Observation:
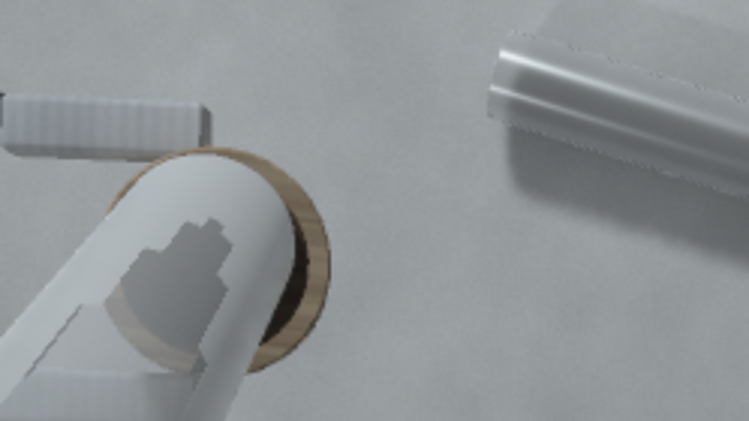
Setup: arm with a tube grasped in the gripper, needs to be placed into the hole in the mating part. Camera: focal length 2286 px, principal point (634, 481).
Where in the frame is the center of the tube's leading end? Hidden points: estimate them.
(206, 240)
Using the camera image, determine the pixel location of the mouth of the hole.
(214, 263)
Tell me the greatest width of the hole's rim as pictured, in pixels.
192
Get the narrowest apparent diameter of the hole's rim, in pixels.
187
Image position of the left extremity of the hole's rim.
(117, 262)
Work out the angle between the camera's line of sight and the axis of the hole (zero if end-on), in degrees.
3.1
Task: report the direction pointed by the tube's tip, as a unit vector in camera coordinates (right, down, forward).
[-0.04, -0.32, 0.95]
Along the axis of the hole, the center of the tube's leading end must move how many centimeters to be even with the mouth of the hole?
Unclear when looking along the axis: roughly 0.00 to 2.40 cm. A side view would help.
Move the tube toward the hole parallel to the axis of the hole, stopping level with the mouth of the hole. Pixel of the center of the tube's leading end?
(214, 247)
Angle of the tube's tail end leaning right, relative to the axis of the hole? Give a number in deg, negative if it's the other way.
-5.5
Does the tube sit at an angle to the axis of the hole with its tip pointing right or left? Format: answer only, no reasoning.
Right
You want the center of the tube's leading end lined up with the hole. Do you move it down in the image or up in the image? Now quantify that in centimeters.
0.18 cm down
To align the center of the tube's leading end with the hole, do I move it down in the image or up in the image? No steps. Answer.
Down
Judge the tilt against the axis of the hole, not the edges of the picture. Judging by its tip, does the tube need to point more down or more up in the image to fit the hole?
down
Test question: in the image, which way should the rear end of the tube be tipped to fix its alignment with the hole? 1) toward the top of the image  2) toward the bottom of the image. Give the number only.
1
